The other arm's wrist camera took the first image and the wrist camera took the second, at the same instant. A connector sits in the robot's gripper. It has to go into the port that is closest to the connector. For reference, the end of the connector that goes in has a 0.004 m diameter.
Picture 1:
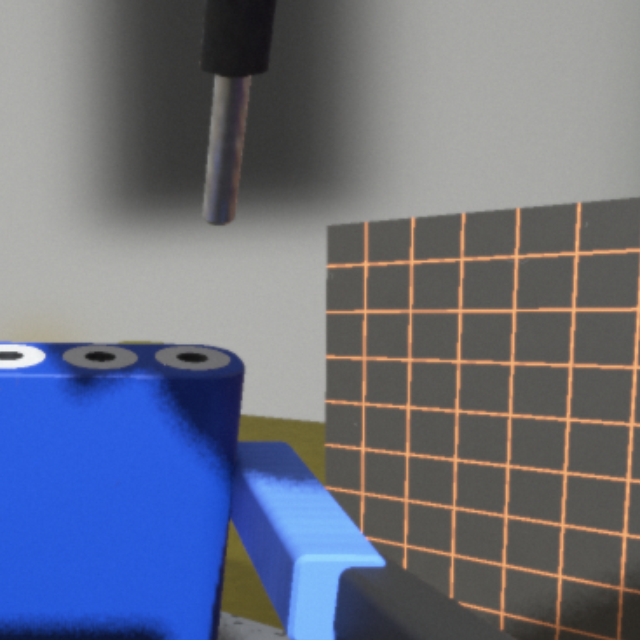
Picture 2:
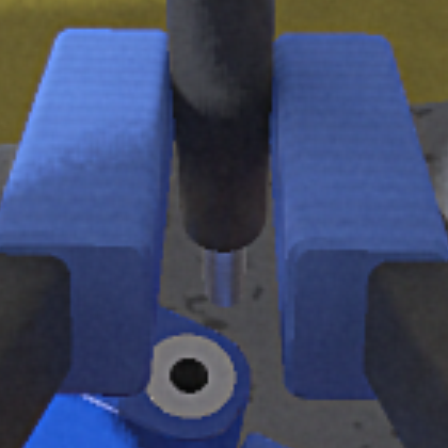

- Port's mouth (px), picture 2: [188, 375]
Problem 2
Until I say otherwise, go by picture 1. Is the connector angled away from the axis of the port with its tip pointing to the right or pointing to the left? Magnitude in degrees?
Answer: Left, 1.0°
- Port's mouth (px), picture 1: [192, 357]
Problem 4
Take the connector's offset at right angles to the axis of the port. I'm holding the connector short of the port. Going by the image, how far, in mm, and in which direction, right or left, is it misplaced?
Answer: 1.9 mm, right
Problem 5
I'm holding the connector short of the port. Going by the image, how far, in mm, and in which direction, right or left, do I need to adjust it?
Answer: 1.9 mm, left
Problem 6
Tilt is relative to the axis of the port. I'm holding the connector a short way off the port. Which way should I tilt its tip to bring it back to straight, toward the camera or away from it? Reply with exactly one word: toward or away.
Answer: toward
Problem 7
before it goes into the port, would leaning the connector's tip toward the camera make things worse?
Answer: no
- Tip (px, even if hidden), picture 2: [224, 290]
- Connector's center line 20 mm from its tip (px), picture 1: [235, 49]
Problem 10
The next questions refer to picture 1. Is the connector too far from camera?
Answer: Yes
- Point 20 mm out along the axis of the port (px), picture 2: [205, 273]
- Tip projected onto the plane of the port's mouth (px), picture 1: [207, 356]
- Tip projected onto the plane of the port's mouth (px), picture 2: [208, 379]
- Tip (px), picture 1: [218, 221]
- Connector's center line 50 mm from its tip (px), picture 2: [220, 19]
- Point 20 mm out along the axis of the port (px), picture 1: [204, 202]
